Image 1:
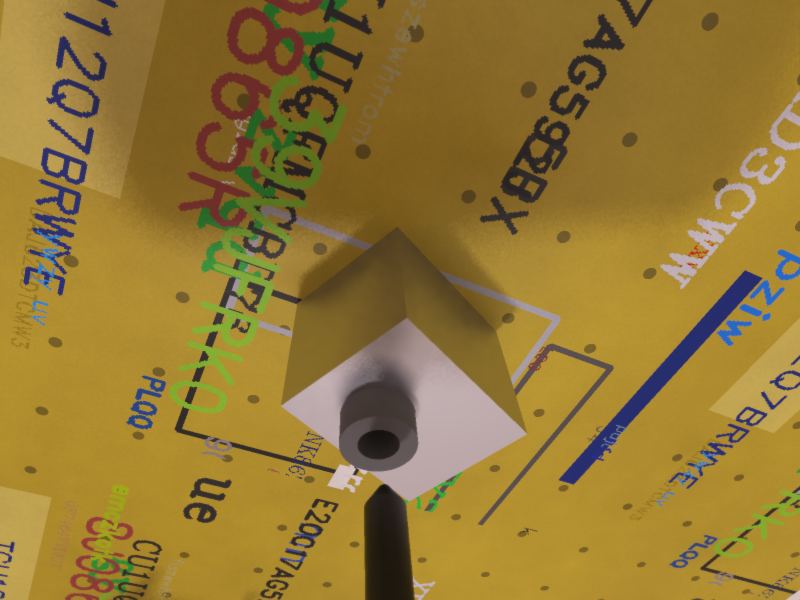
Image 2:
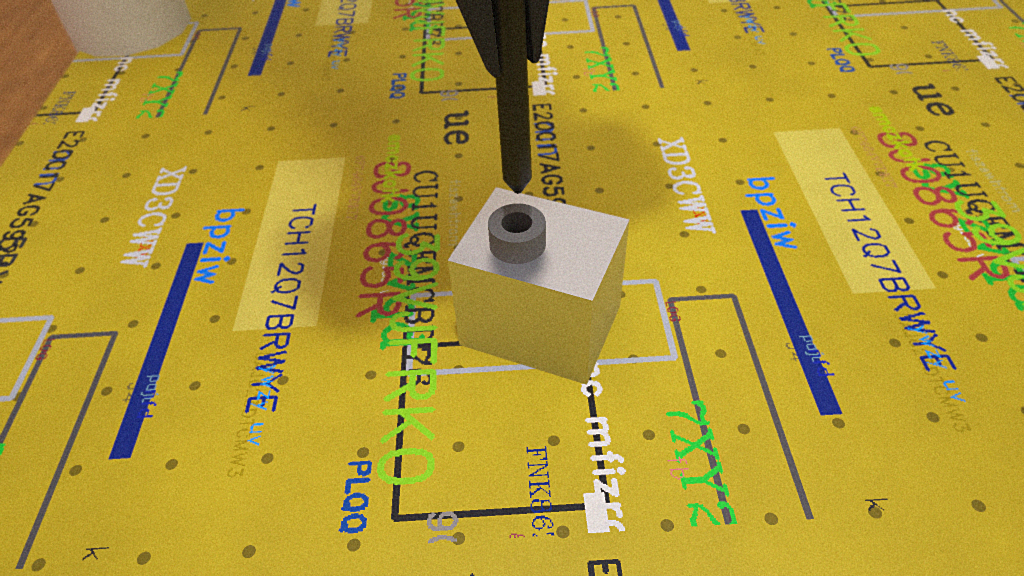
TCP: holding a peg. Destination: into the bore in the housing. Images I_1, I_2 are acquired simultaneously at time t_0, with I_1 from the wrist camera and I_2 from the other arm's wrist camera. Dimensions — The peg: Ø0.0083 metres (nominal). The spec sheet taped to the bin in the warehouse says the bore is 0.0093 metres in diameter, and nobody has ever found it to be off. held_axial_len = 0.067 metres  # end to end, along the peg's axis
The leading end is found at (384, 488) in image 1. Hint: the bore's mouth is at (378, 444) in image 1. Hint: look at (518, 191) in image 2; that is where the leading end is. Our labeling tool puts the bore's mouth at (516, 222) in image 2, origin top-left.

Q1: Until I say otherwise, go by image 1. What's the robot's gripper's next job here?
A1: Tilt the peg's tail end 3° away from the camera, pivoting on its leading end. Move the peg 0.8 mm left. Then guide it straight in.
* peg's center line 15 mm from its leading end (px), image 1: (387, 552)
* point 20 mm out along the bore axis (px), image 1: (380, 524)
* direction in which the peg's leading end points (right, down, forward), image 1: [-0.06, -0.51, 0.86]
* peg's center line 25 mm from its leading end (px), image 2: (513, 114)
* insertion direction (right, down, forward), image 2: [0.04, 0.68, 0.73]
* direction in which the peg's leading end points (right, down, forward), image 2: [0.05, 0.72, 0.69]
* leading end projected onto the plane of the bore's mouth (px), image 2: (519, 221)
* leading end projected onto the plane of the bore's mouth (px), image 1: (382, 444)
